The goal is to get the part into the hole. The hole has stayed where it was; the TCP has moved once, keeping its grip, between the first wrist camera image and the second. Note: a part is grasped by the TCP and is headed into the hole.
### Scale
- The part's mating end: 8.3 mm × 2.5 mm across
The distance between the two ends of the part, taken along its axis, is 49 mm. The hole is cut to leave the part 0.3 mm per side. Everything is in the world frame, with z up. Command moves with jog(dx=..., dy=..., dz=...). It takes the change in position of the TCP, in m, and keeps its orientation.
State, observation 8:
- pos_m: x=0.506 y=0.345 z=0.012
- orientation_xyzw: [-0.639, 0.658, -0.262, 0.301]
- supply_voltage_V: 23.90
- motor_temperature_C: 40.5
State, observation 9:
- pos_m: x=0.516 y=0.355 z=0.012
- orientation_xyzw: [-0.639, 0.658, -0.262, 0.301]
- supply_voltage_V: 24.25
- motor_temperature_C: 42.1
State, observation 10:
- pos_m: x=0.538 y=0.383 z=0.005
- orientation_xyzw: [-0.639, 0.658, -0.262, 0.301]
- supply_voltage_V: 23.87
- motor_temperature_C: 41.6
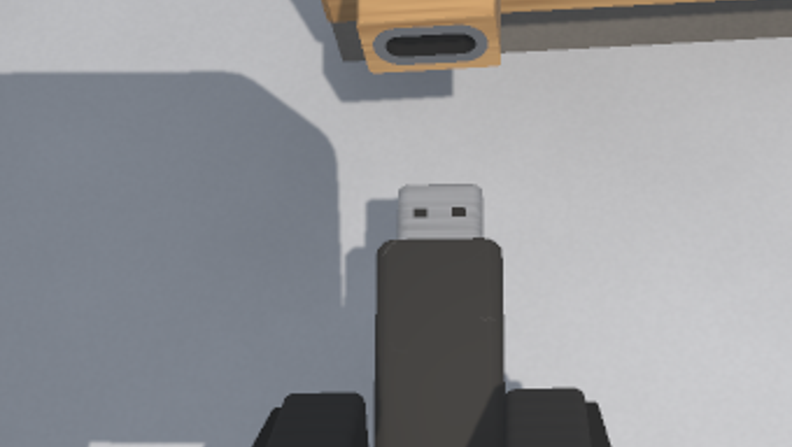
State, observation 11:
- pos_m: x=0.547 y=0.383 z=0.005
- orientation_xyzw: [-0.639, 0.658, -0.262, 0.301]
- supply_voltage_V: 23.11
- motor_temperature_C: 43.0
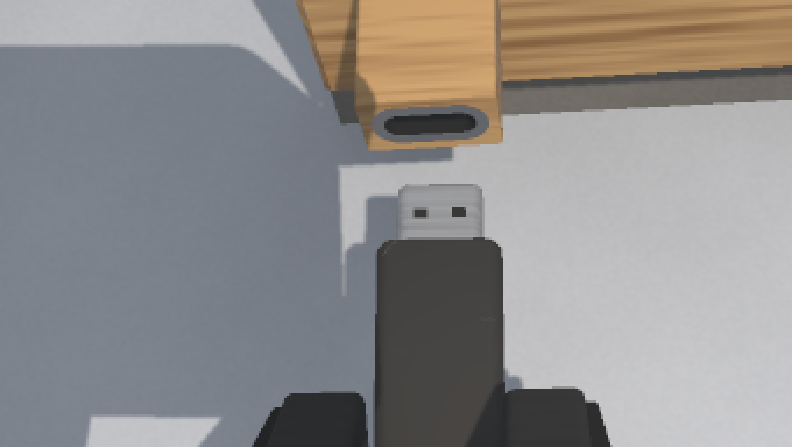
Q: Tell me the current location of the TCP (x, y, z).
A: x=0.547 y=0.383 z=0.005
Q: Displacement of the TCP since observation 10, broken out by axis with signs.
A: x=0.009 y=0.000 z=0.000
